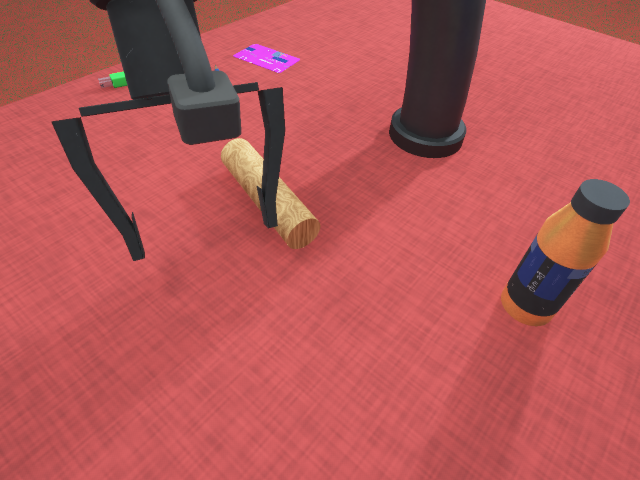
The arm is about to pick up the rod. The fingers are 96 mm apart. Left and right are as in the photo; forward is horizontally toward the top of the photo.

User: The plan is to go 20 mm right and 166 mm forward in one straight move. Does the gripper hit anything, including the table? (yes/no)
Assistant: no
